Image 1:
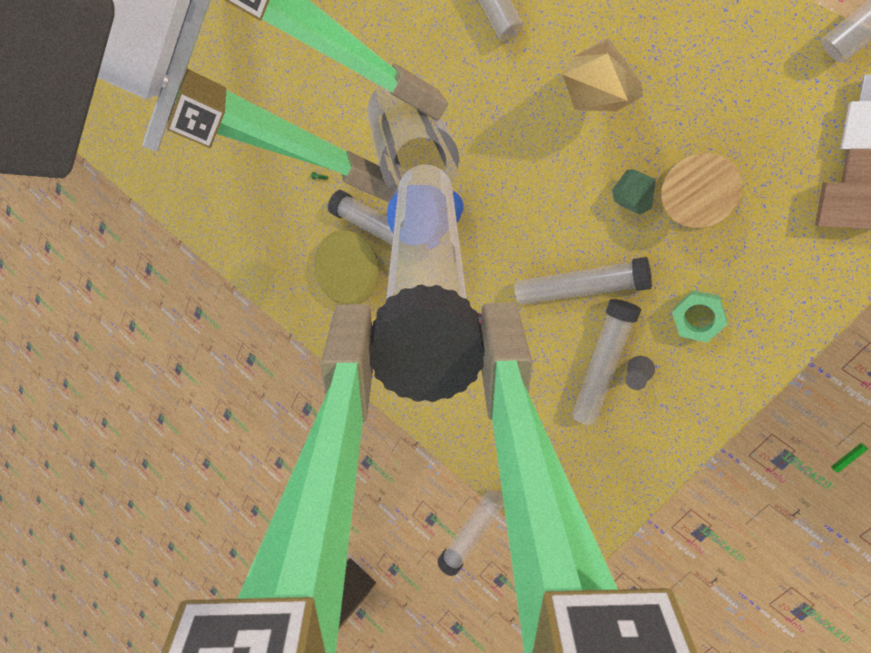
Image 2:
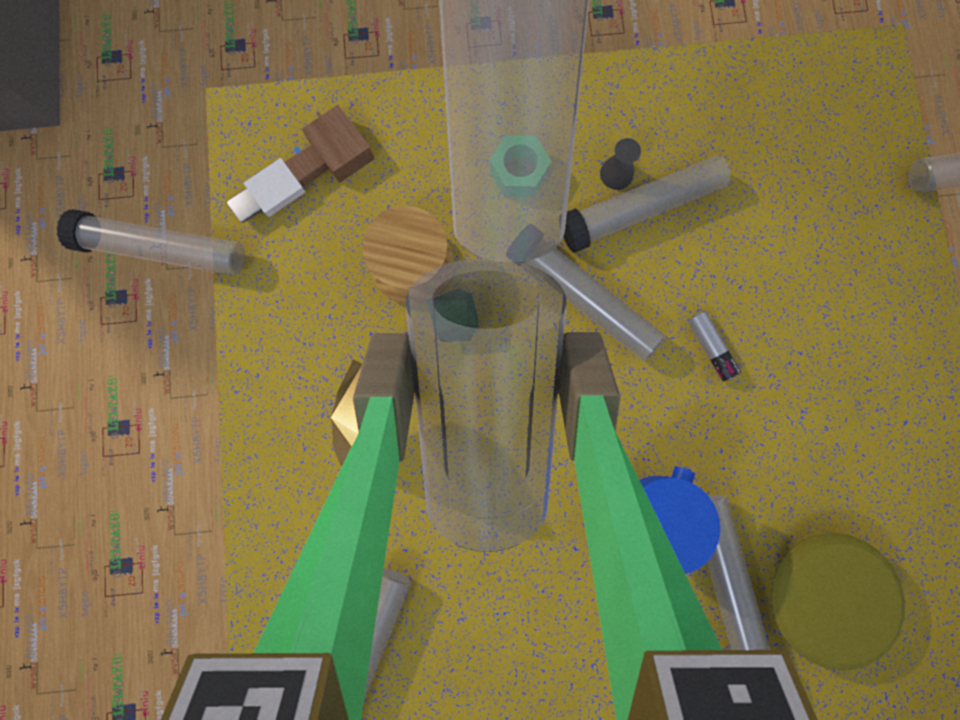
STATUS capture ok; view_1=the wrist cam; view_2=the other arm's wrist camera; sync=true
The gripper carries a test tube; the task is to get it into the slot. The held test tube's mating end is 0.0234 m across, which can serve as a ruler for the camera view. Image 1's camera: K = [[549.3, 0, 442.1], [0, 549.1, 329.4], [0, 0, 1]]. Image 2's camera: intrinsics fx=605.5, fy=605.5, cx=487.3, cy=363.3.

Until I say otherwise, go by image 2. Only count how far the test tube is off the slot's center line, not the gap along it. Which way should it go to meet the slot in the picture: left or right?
Left
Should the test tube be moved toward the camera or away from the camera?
toward the camera
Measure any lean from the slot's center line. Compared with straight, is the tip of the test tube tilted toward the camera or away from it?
The tip is tilted 11° away from the camera.
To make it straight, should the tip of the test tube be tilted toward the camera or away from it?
The tip should be tilted 11° toward the camera.
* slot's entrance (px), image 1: (420, 164)
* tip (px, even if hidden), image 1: (425, 190)
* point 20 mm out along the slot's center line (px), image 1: (427, 183)
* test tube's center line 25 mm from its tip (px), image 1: (425, 211)
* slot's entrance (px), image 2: (486, 297)
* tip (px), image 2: (508, 230)
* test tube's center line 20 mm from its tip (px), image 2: (510, 143)
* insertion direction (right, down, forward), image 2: [0.00, 0.78, 0.63]
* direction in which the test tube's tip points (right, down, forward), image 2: [0.01, 0.65, 0.76]
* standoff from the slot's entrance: 15.1 mm
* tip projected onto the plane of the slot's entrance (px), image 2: (507, 290)
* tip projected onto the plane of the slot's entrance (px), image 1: (420, 176)
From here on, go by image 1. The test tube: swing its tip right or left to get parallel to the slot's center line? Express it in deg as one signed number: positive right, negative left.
-6
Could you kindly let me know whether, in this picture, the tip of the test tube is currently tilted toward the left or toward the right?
The tip is tilted toward the right.
